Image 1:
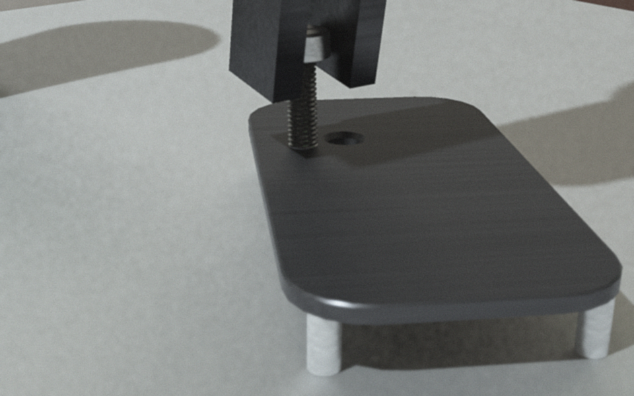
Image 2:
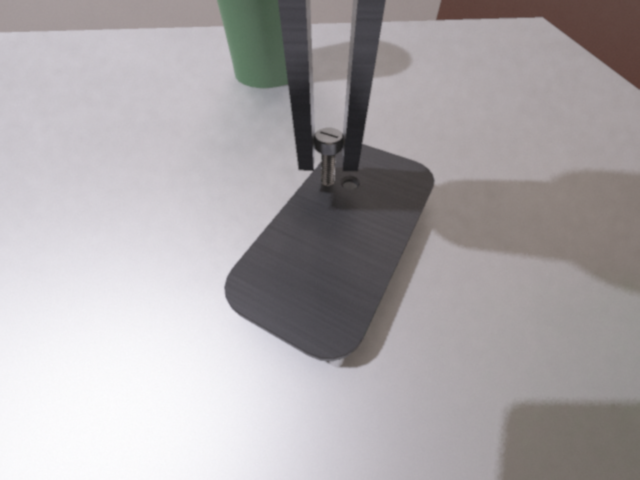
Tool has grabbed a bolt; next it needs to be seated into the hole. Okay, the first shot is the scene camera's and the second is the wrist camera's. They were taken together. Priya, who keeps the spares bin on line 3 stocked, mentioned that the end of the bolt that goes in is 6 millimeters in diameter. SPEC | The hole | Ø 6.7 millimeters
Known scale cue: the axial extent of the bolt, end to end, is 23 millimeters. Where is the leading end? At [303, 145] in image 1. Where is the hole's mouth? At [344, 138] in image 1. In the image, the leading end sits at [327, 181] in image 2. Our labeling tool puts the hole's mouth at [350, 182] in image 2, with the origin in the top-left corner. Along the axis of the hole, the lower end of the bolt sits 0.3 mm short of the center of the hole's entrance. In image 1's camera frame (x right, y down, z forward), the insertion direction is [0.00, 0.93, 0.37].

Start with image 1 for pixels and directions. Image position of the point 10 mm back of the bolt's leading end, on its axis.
[302, 96]
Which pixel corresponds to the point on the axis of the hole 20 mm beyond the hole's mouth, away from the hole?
[345, 41]
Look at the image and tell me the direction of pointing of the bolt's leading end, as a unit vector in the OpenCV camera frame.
[0.02, 0.94, 0.34]
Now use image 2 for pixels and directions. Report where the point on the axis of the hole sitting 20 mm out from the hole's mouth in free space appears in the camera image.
[354, 144]
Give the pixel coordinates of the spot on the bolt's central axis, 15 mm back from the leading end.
[328, 152]
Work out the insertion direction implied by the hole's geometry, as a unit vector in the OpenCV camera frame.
[0.00, 0.58, 0.81]
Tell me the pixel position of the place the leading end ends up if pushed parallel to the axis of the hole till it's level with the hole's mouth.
[327, 182]
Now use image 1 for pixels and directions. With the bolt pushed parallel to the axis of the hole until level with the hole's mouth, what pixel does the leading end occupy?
[303, 147]
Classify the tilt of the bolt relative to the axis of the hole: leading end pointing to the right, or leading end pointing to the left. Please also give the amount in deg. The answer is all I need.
1° right
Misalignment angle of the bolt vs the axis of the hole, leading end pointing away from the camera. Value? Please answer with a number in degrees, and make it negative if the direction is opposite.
-2
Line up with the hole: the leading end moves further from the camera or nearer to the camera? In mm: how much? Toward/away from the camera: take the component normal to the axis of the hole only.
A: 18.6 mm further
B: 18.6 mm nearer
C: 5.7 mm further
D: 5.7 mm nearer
C
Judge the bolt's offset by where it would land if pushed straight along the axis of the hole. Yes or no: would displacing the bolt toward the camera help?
No
